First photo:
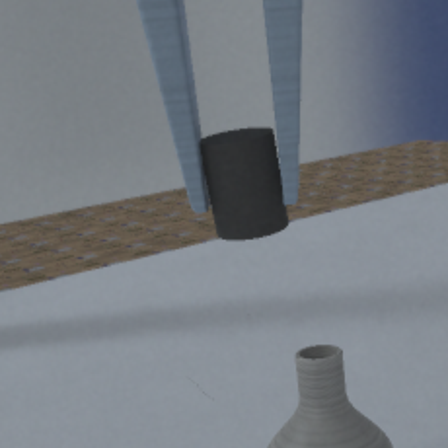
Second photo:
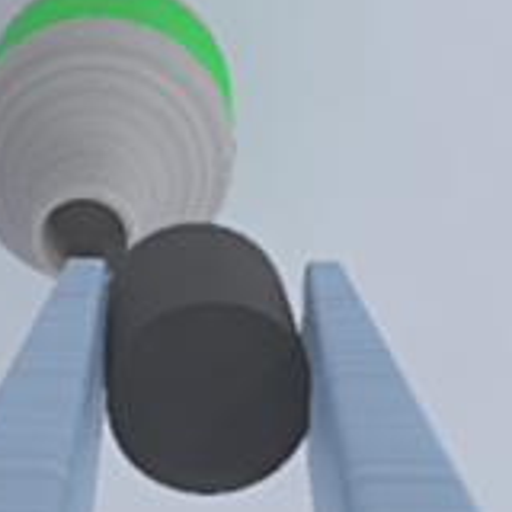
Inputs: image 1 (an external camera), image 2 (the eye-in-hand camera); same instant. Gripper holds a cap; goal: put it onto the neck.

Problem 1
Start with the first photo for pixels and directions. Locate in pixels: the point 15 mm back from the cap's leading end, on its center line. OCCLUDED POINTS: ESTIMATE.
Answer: (243, 177)
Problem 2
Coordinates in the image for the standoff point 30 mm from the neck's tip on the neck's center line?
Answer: (309, 256)
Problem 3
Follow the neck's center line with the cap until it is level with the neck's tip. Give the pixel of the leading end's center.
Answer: (269, 365)
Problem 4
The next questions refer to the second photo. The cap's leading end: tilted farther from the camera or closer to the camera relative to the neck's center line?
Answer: Farther
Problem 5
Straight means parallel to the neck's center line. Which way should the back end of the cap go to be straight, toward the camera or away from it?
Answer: Away from the camera, by 4°.
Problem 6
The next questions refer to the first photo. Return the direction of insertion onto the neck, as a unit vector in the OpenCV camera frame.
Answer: [0.08, 0.93, 0.36]
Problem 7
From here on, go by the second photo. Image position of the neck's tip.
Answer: (83, 240)
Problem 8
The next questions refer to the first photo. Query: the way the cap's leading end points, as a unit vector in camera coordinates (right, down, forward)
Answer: [0.14, 0.90, 0.42]
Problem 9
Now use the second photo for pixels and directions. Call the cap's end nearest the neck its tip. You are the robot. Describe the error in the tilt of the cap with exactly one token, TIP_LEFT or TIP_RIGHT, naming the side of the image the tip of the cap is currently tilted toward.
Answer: TIP_LEFT
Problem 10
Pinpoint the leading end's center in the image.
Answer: (194, 309)
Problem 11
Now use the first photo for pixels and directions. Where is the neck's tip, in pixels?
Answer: (318, 352)
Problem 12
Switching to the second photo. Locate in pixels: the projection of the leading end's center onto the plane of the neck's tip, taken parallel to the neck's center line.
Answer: (195, 189)
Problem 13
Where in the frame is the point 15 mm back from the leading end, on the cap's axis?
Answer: (203, 358)
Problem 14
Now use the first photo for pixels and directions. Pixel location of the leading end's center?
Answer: (253, 229)
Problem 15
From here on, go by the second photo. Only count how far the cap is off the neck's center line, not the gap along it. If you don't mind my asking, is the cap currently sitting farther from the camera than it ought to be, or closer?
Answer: closer
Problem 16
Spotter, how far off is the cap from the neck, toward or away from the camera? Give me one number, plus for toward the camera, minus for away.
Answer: +8.8 mm
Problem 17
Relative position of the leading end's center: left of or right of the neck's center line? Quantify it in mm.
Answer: 14.4 mm right
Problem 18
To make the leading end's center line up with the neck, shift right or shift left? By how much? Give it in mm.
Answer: 14.4 mm left
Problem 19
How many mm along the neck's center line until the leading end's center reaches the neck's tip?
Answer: 41.1 mm
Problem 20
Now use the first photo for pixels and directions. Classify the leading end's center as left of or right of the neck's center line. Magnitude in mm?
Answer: 15.3 mm left
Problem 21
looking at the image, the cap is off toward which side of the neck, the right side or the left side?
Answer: the left side
